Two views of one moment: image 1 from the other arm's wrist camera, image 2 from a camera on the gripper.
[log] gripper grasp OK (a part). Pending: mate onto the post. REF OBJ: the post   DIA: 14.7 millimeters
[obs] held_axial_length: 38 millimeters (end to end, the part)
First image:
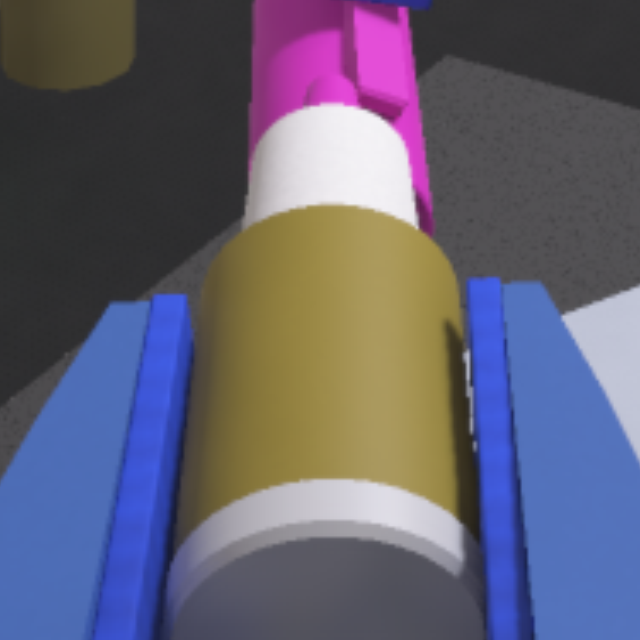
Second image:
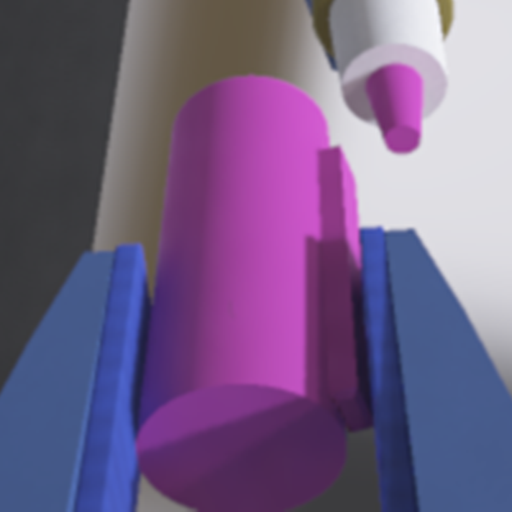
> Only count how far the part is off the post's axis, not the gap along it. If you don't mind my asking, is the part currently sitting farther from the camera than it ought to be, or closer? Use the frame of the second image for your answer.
closer
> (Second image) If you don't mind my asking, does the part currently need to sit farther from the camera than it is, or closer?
farther
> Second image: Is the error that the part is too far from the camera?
No
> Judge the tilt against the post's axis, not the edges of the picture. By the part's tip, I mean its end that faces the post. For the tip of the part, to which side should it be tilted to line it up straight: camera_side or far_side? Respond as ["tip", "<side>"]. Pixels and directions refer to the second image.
["tip", "far_side"]
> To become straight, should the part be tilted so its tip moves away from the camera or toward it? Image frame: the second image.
It should be tilted so its tip moves away from the camera.
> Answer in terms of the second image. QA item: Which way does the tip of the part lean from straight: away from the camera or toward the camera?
The tip leans 1.7° toward the camera.
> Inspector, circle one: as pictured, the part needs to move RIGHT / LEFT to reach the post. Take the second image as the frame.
Right
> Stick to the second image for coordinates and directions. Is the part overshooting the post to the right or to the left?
left
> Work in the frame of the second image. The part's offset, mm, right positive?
-17.4 mm
